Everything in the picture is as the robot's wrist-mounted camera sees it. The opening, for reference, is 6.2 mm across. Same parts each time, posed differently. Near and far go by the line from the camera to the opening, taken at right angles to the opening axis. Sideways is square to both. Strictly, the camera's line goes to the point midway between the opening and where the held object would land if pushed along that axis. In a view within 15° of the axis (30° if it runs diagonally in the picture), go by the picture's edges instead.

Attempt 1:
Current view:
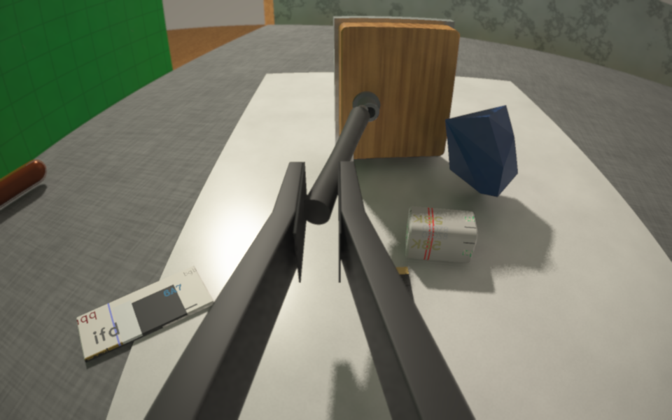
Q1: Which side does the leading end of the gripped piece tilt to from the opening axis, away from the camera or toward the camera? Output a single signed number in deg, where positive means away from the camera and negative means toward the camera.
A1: 7
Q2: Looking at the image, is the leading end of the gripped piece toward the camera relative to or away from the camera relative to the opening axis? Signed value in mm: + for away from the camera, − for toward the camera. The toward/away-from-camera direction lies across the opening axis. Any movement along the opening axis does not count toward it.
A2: -3
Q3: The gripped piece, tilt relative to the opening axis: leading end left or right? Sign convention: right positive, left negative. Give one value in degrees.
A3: 16
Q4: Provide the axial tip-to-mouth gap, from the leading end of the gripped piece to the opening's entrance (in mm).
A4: 1 mm

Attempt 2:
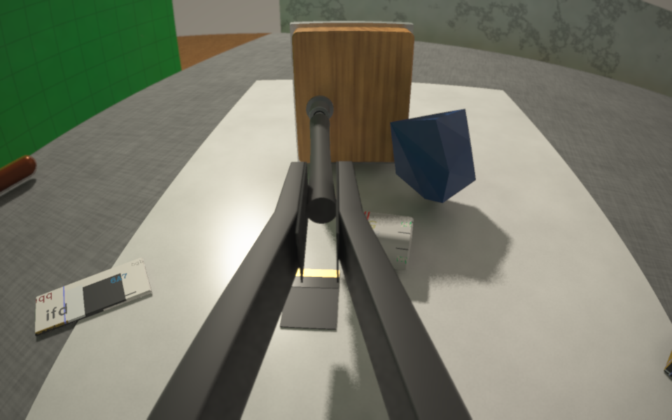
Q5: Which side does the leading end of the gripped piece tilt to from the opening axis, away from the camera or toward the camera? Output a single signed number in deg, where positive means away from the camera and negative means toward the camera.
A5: 3
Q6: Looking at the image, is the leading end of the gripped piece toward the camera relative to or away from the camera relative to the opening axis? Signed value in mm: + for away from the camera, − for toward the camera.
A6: 0
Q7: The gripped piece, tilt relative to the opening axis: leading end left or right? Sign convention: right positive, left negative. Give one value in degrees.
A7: -1
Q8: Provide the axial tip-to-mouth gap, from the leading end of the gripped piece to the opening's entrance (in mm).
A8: 1 mm

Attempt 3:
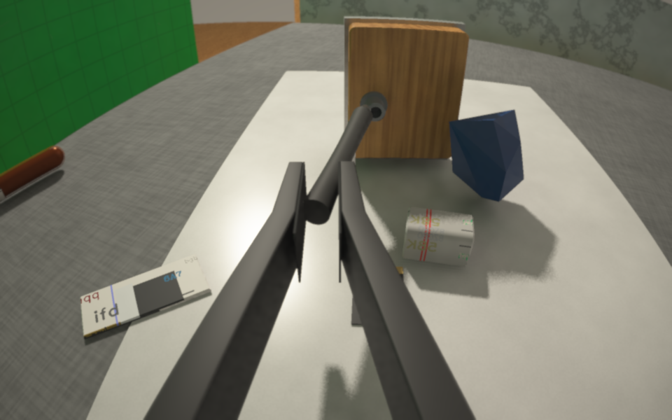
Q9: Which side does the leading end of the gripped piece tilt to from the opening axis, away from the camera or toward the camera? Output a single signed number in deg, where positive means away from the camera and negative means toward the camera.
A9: 3
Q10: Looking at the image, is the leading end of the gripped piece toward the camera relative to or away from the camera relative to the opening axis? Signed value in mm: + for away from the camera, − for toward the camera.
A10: -4
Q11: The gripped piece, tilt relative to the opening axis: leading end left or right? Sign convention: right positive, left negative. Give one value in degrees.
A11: 14
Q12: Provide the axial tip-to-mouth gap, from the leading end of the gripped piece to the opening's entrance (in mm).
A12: 3 mm

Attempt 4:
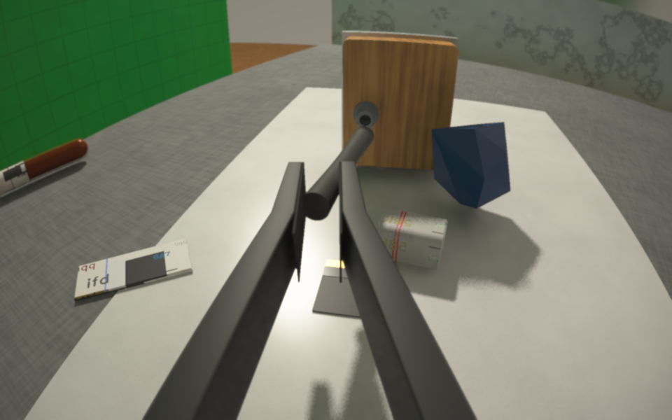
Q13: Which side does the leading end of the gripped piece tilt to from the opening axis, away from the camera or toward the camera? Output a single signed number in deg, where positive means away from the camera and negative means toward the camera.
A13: 5
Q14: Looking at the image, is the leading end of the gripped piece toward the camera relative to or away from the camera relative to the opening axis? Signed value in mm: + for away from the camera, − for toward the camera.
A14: 1
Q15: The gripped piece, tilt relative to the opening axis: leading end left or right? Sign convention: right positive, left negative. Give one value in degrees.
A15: 9
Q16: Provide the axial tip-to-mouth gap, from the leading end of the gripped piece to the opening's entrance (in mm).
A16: 12 mm

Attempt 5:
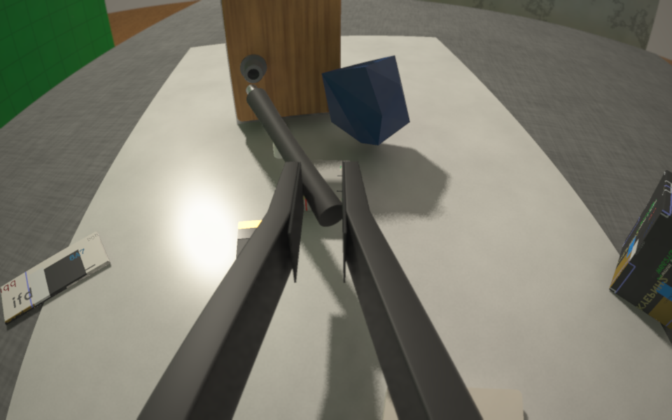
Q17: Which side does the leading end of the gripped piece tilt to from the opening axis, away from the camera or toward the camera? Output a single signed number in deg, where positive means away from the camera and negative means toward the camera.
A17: -5
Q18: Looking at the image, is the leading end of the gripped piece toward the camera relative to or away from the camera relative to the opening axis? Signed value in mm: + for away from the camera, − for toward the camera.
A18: -1
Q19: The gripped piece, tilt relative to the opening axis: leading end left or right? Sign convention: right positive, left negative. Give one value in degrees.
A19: -17
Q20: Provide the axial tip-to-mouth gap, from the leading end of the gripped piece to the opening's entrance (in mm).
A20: 21 mm

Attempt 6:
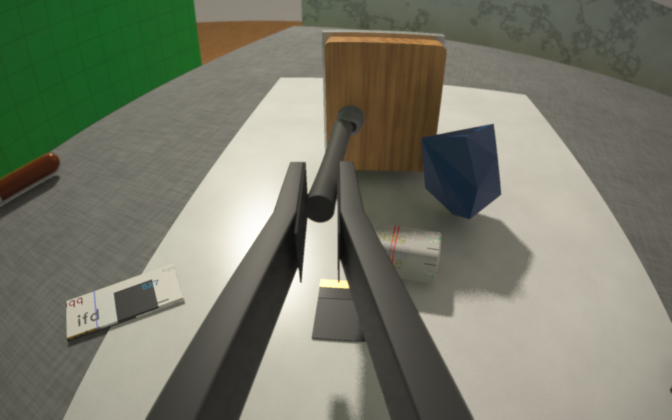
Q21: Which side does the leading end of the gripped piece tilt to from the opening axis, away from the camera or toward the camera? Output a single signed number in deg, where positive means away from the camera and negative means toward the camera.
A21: 7
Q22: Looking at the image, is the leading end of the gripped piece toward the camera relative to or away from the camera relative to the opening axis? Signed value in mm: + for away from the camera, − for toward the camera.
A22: -2
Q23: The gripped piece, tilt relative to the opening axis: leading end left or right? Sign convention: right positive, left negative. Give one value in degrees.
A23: 5
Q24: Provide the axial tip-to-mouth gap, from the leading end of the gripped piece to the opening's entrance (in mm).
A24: 1 mm

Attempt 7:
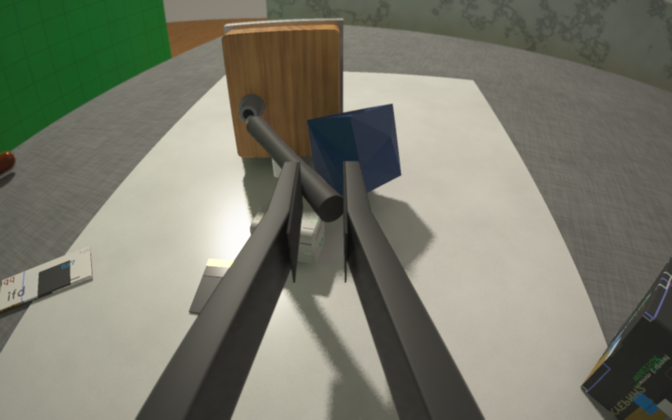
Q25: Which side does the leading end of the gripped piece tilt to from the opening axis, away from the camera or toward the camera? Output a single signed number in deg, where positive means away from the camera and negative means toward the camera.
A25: 17
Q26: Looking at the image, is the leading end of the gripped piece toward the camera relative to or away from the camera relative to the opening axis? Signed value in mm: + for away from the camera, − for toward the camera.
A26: -5
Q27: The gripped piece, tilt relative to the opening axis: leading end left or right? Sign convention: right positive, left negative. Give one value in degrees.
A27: -23
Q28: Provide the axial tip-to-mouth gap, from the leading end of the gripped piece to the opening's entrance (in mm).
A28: 15 mm

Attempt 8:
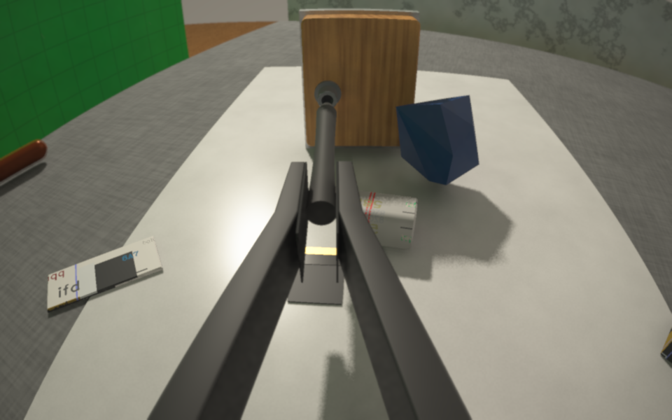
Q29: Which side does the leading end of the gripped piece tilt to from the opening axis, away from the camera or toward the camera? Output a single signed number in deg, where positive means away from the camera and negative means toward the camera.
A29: 0
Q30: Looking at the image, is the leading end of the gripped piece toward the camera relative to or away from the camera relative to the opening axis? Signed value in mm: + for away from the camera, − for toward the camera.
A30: 0
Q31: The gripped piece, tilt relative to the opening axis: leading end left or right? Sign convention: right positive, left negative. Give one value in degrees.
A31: 0
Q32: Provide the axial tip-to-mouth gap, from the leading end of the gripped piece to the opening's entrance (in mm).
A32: 9 mm
